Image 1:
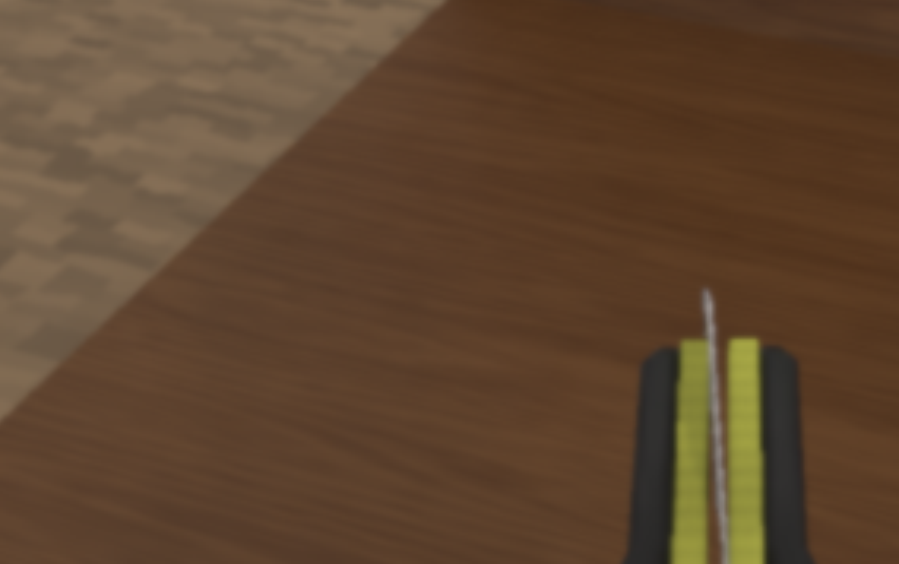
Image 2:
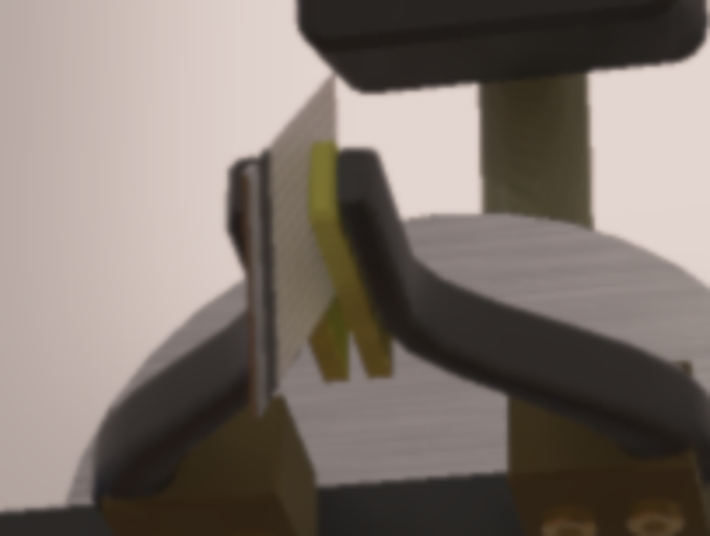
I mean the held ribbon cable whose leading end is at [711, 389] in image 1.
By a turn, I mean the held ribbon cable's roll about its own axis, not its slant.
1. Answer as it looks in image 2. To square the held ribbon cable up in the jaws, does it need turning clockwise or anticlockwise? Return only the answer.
anticlockwise
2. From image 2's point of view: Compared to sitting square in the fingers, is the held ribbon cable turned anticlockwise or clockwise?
clockwise
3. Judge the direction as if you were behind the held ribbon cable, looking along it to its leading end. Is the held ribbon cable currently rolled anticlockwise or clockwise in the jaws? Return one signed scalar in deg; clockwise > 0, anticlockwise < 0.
-5
